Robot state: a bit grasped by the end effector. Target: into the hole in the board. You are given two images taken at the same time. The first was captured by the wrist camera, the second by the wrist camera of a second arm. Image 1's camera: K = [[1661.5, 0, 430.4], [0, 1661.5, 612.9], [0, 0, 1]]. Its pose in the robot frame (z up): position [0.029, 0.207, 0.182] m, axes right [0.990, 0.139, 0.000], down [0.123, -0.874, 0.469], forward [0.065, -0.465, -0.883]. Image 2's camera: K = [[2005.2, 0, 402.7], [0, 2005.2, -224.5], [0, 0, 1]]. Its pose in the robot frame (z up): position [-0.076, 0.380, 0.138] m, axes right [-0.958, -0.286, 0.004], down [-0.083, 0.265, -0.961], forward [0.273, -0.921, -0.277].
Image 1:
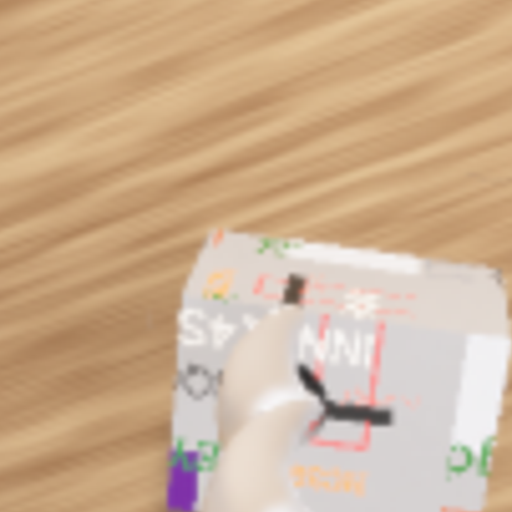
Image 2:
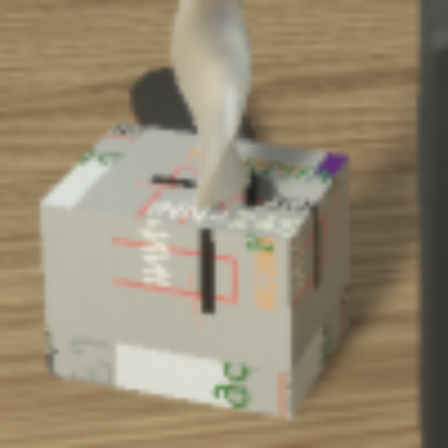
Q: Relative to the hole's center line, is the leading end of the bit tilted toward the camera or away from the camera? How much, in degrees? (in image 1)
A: Toward, 1°
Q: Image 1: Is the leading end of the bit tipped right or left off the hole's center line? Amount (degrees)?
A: Left, 4°
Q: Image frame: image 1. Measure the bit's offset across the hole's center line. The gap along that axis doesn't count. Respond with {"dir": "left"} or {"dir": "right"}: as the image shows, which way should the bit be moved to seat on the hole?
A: {"dir": "right"}
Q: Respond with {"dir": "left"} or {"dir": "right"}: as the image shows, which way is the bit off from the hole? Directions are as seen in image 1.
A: {"dir": "left"}
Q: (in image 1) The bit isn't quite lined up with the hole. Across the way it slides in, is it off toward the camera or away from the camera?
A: toward
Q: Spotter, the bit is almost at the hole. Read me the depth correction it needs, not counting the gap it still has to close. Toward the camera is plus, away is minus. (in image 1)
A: -8 mm
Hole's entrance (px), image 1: [279, 404]
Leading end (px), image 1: [274, 346]
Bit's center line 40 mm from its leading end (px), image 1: [263, 502]
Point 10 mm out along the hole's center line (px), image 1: [271, 436]
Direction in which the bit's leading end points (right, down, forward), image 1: [-0.06, -0.49, 0.87]
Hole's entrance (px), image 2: [237, 190]
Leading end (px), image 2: [221, 191]
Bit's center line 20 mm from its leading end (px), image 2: [211, 57]
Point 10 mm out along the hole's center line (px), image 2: [235, 127]
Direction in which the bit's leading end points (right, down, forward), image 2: [0.05, 0.97, 0.24]
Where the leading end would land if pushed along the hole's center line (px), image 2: [221, 219]
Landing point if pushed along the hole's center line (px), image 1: [277, 333]
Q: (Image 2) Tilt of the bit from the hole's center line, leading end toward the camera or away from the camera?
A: Toward
